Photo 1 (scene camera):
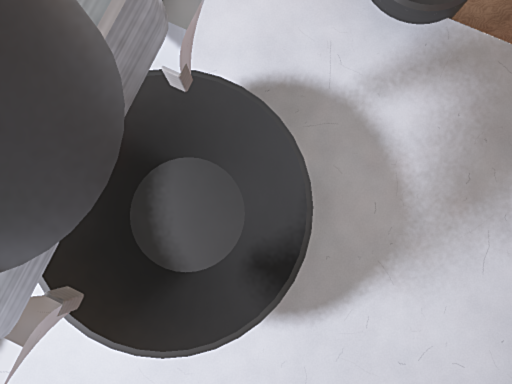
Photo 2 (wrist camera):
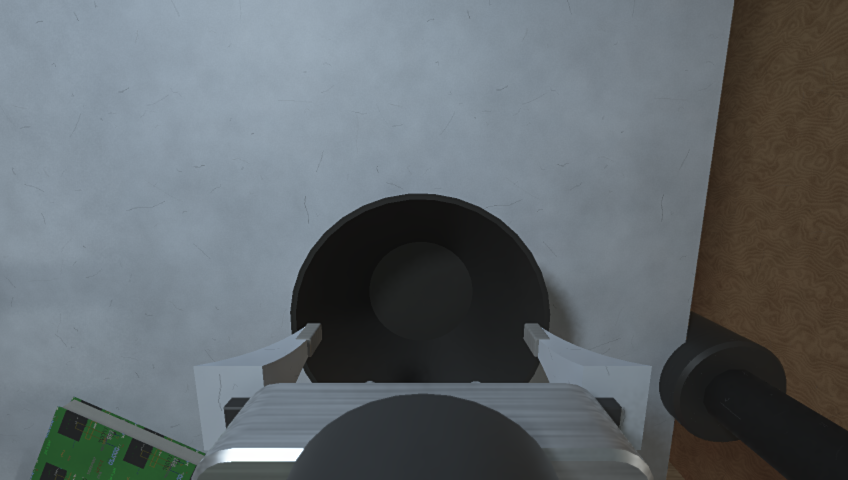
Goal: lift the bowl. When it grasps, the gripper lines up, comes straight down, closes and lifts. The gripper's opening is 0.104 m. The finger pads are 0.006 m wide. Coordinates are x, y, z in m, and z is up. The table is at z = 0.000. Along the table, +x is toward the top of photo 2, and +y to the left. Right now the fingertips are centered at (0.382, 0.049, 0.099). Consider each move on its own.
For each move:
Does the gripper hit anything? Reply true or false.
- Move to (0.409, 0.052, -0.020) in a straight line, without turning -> true
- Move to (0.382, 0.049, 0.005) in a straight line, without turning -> true
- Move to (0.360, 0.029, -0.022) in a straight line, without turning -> true
